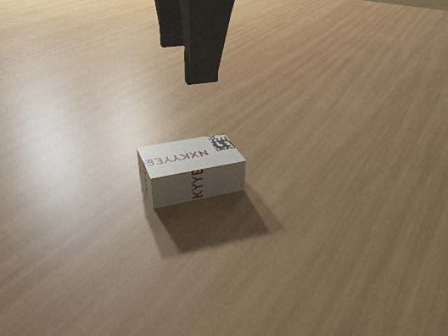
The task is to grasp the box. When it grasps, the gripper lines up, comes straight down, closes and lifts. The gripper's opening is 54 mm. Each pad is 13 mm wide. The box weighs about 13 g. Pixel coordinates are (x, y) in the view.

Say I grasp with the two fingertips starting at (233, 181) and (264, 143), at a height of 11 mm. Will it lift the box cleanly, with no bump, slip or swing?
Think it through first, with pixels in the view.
Way in: a finger hits the box at (222, 164).
Answer: No
